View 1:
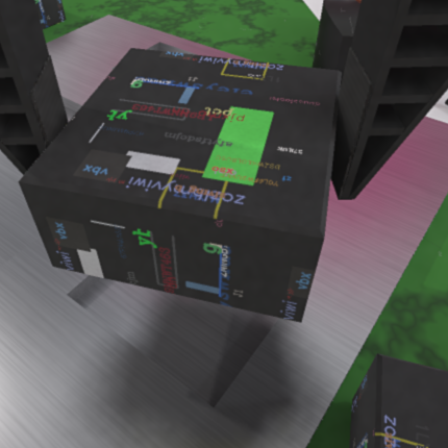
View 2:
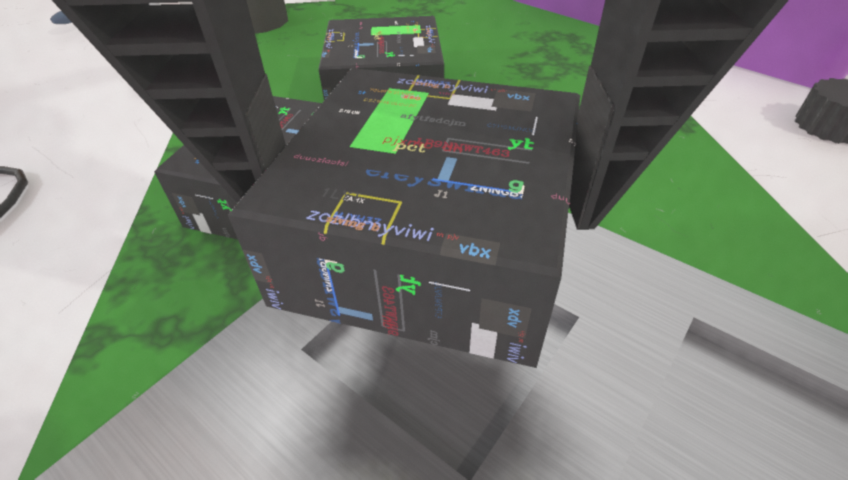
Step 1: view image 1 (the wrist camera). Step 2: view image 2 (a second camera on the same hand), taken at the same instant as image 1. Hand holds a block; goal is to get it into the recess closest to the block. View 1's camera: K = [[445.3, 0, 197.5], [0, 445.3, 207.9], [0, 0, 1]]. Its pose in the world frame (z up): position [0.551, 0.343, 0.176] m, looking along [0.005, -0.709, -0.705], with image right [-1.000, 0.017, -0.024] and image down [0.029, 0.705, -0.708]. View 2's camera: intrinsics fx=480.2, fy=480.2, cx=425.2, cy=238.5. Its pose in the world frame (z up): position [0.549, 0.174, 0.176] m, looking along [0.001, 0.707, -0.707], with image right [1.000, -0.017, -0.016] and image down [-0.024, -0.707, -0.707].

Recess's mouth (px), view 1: [194, 279]
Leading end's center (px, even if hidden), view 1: [203, 207]
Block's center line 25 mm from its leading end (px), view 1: [202, 130]
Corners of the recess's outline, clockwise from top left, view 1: [66, 294], [182, 194], [317, 265], [213, 408]
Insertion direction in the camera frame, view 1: [0.02, 0.71, 0.71]
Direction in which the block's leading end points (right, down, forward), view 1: [0.02, 0.71, 0.71]
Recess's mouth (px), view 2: [443, 332]
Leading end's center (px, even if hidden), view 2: [430, 241]
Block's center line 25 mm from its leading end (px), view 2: [428, 158]
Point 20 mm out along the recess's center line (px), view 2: [443, 290]
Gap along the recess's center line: 3.6 cm
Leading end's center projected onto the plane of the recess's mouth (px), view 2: [431, 325]
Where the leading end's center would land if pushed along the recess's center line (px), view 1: [205, 285]

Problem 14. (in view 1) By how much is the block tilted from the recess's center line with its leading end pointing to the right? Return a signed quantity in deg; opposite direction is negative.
0

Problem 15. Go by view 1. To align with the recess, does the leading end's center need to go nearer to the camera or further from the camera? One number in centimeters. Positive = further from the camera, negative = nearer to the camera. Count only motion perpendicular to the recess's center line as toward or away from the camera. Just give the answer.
0.3

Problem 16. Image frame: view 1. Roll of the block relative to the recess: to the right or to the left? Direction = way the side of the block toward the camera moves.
Right

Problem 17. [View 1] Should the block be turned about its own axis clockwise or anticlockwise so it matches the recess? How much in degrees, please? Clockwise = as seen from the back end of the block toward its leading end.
Clockwise, 22 deg

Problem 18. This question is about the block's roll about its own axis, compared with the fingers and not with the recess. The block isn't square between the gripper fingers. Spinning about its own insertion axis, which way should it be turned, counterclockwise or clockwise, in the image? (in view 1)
counterclockwise
